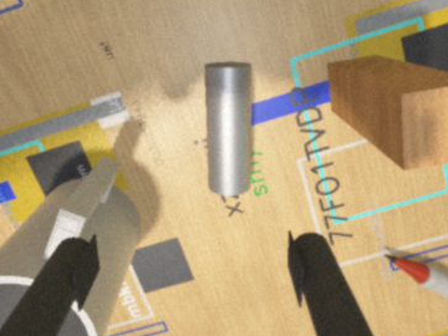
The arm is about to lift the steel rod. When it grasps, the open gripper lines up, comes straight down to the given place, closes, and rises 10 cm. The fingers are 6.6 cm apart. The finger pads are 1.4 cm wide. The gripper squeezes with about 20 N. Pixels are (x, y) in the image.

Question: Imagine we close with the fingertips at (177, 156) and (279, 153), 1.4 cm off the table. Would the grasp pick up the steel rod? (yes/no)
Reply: yes
